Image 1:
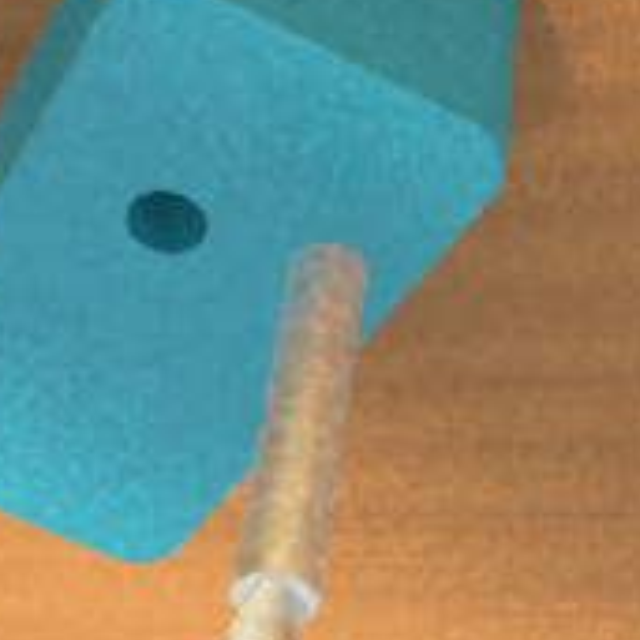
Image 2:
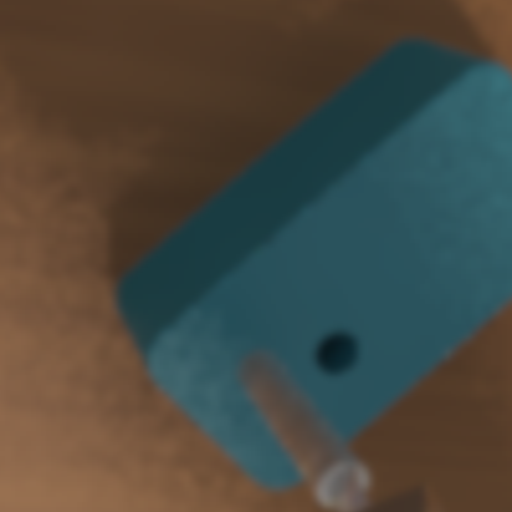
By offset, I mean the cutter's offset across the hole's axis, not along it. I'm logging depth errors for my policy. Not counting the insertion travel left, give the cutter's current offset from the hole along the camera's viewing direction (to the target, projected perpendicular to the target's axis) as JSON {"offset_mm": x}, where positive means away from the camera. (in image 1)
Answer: {"offset_mm": -6.1}
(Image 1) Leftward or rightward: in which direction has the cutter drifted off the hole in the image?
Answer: Rightward
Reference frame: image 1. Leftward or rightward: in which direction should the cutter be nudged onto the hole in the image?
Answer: Leftward
